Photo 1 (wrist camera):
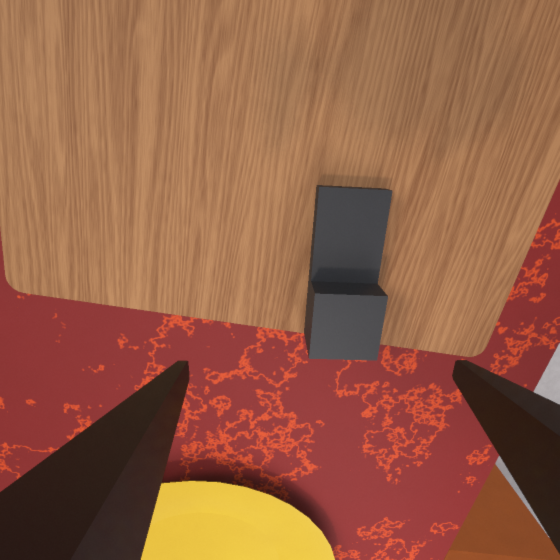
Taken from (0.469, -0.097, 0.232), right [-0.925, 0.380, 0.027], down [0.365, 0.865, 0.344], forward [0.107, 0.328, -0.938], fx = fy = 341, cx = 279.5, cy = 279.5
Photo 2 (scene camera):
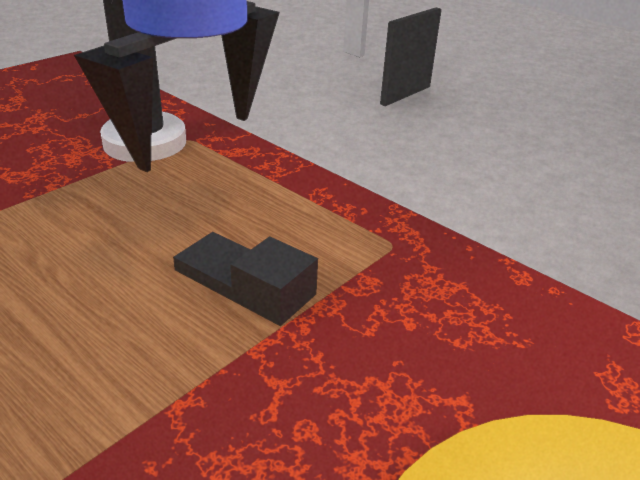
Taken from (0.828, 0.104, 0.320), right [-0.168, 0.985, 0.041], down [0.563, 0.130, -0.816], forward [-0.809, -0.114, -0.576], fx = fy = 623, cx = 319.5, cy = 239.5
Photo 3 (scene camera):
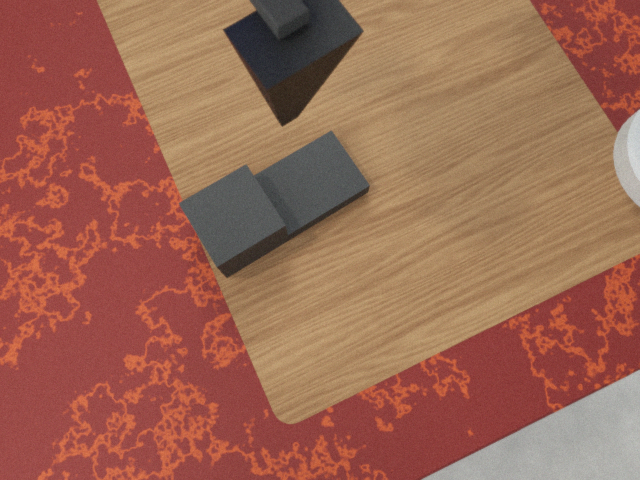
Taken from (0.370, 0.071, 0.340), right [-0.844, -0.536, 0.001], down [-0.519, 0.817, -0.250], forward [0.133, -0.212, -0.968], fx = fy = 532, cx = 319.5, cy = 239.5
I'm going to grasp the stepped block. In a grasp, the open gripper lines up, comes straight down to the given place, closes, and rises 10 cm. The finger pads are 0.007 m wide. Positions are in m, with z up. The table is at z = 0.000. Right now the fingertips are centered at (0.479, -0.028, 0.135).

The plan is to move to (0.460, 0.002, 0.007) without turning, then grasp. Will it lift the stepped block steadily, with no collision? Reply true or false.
true
